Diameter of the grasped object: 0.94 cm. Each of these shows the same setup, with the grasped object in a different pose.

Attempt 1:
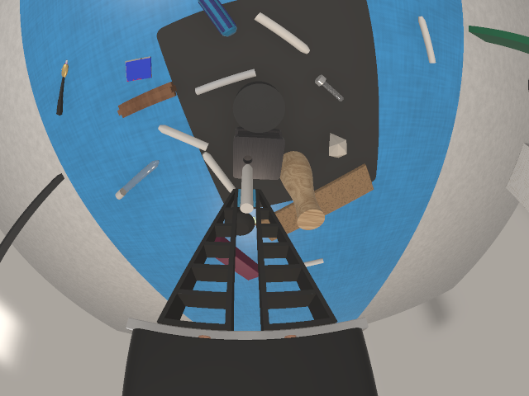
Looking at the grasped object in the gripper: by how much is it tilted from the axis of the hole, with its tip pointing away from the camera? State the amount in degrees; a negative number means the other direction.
0

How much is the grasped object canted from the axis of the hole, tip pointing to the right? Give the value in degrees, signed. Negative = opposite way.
0

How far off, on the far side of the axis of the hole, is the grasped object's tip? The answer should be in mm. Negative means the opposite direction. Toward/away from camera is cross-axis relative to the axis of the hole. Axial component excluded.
0
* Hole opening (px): (247, 159)

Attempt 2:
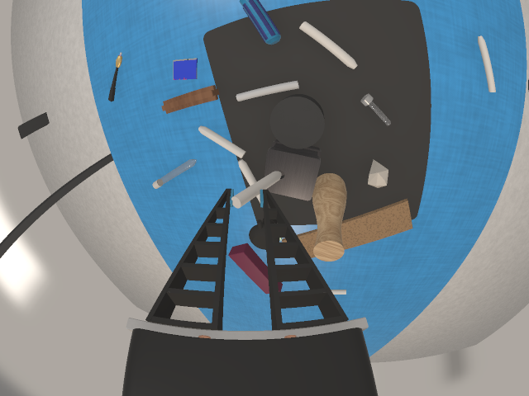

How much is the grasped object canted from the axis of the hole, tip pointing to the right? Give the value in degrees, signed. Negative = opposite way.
20

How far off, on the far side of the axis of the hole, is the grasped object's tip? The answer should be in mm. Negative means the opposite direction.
-4
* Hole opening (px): (279, 174)

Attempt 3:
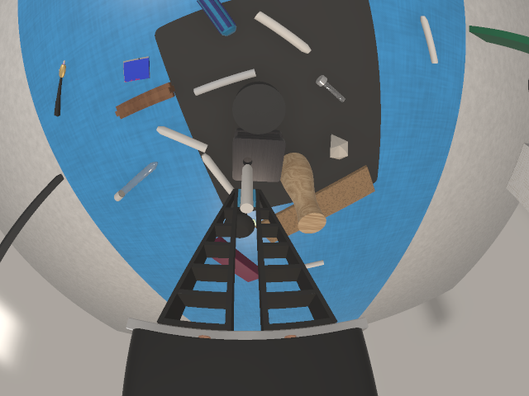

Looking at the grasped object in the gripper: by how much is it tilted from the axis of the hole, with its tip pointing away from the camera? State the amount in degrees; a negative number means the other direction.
0

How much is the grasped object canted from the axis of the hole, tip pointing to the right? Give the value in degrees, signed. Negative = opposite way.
0

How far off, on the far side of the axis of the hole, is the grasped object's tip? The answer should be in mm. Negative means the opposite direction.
0
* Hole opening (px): (247, 161)

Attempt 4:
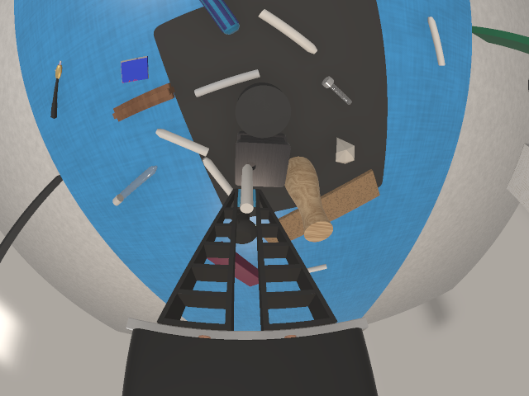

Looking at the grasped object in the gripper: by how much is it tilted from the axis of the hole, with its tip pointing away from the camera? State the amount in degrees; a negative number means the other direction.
0

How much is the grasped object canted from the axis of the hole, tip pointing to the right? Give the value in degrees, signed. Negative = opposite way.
0
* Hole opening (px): (250, 166)

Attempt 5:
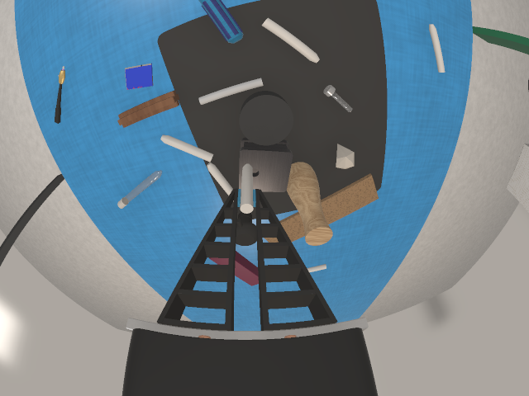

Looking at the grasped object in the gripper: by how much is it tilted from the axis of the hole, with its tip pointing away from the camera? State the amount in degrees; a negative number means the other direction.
0

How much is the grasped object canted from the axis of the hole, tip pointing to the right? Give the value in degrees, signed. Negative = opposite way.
0

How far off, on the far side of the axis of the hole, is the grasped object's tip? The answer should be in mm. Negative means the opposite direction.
-9
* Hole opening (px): (254, 172)

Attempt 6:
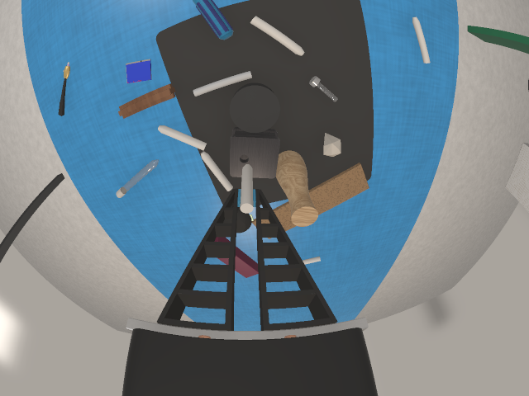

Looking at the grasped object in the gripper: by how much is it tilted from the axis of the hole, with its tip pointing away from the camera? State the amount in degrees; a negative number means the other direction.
0

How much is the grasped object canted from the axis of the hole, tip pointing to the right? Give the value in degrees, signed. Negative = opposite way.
0

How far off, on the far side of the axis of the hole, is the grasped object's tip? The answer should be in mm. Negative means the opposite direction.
-3
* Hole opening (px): (244, 158)

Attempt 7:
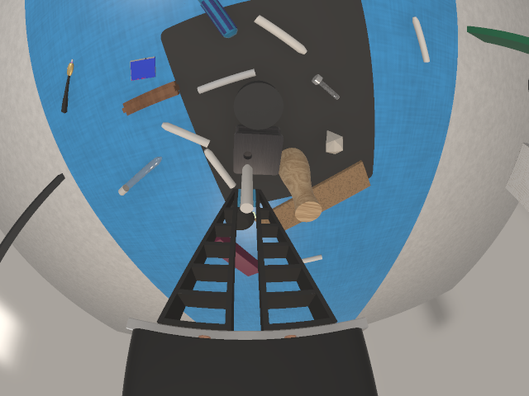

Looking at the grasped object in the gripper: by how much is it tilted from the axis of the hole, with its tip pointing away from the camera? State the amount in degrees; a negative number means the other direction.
0

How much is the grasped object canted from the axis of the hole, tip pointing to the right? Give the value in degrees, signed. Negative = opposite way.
0

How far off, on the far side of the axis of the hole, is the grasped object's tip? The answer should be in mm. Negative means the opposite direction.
0
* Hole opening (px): (247, 155)

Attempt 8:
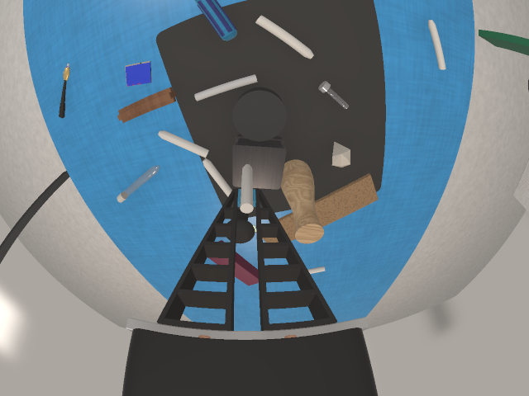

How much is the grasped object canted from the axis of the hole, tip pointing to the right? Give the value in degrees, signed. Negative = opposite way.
-2

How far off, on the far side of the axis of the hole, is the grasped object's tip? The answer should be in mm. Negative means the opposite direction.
-5
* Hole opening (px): (247, 168)
